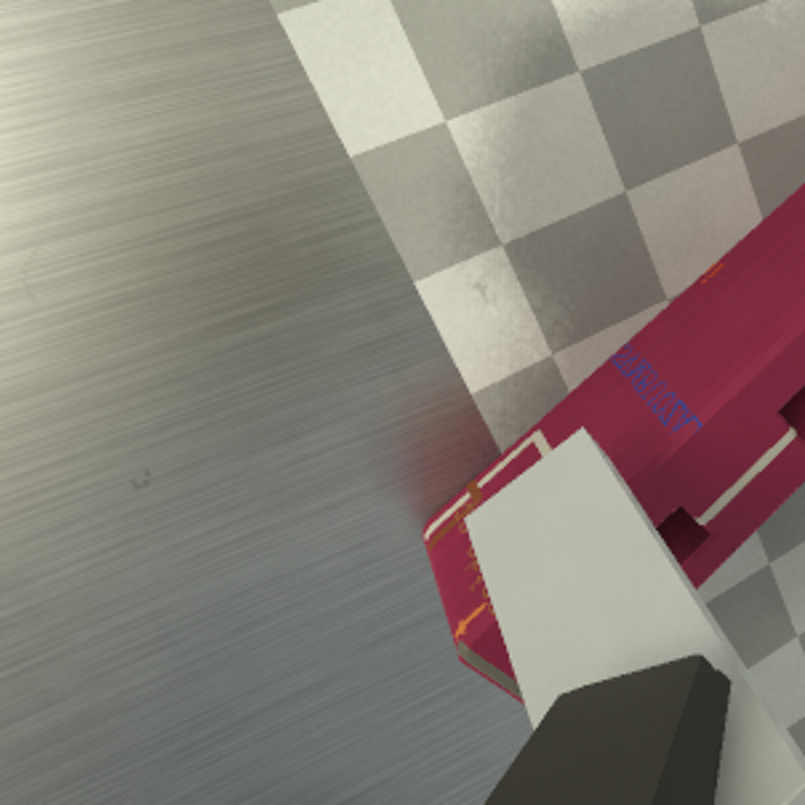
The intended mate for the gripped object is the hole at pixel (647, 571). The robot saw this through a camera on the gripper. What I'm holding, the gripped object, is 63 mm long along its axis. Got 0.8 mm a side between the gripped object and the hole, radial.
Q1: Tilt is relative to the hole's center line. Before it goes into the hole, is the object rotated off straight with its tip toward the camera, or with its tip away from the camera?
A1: It's rotated with its tip away from the camera.
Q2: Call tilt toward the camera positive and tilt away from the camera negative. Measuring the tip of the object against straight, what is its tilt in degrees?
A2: -2°
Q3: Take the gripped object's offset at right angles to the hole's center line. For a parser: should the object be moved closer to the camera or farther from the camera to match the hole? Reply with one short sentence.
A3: It should be moved farther from the camera.
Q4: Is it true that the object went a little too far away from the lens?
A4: No
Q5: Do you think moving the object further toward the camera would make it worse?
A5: Yes
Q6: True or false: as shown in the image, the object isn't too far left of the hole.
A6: False
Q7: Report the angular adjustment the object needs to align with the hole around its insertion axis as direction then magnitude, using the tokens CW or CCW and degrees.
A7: CCW 6
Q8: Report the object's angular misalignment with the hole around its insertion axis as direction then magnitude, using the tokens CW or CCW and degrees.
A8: CW 6
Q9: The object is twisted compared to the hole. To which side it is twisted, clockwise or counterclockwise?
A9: Clockwise
